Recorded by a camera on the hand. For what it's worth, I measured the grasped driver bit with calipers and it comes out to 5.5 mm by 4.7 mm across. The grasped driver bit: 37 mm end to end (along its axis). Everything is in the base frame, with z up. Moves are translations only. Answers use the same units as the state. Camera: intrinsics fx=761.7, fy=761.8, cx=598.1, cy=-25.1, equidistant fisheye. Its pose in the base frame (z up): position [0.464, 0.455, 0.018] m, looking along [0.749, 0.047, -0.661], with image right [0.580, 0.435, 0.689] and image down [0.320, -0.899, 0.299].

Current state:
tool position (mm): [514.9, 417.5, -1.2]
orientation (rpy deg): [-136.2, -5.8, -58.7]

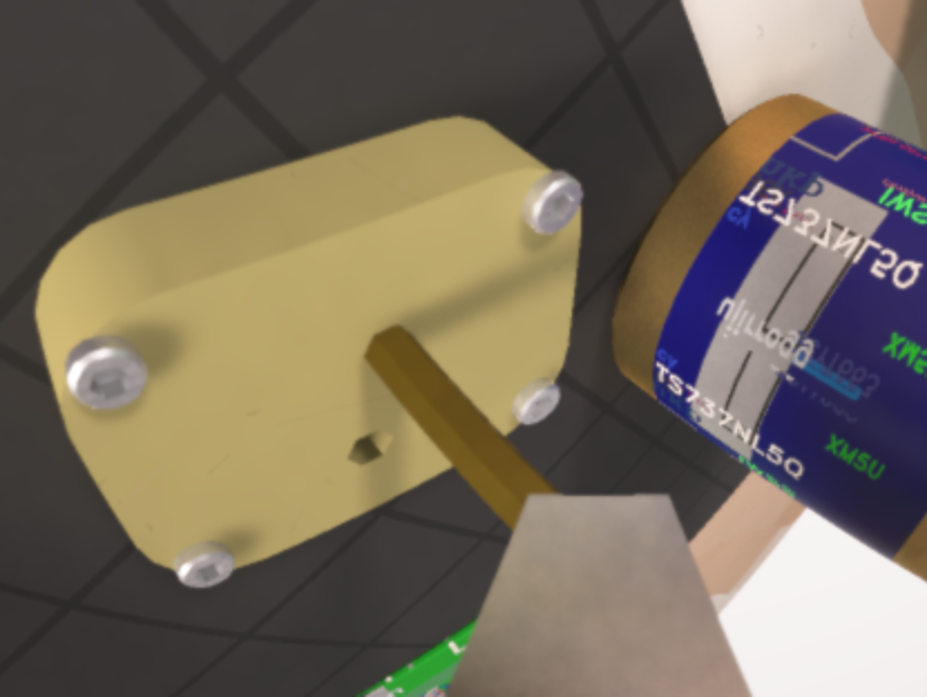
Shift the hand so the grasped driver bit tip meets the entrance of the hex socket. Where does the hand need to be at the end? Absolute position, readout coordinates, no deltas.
[519.7, 402.1, -1.5]

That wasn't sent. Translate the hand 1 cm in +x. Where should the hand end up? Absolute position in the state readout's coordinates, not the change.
[524.9, 417.5, -1.2]
